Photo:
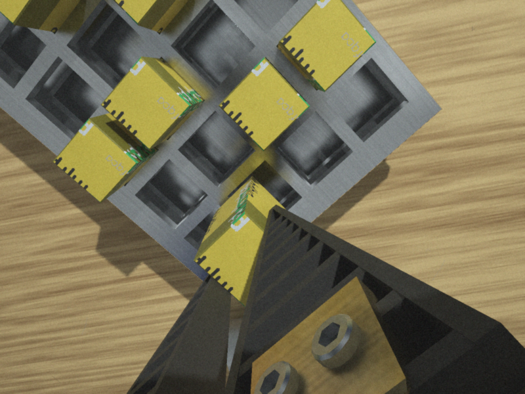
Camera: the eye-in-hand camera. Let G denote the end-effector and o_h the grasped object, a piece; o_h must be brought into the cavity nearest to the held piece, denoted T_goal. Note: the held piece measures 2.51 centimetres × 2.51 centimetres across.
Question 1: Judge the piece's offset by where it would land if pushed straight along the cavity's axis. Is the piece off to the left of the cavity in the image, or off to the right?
It's off to the left.

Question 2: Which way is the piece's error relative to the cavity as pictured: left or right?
Left

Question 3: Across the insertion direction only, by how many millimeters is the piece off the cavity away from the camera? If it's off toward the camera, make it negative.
+6.9 mm

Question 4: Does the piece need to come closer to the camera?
Yes.

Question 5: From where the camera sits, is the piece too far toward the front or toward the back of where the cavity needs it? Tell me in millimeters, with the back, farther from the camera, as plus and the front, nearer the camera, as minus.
+6.9 mm

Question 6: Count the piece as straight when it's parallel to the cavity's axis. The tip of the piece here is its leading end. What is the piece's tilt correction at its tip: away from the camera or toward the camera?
The tip needs 4° toward the camera.
